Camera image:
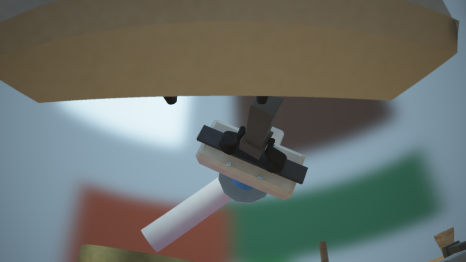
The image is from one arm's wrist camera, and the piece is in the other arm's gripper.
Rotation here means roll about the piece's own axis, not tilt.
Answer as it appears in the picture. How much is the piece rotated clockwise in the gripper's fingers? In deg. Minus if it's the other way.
7
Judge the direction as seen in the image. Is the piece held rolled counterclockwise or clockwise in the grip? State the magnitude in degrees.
clockwise, 7 degrees
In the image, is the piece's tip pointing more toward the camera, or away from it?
toward
